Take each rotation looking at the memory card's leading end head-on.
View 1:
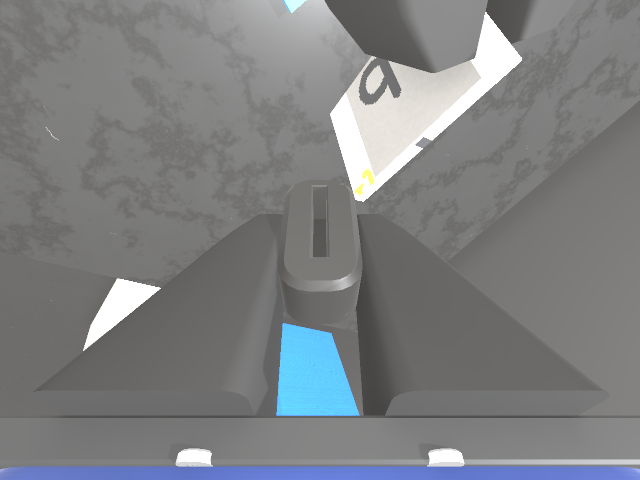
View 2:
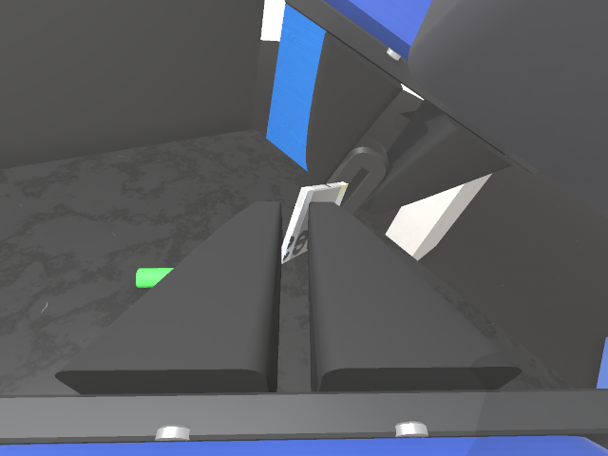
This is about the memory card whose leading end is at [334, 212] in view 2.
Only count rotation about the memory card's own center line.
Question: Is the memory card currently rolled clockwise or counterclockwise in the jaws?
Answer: Counterclockwise

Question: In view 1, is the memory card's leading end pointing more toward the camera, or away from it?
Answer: Away
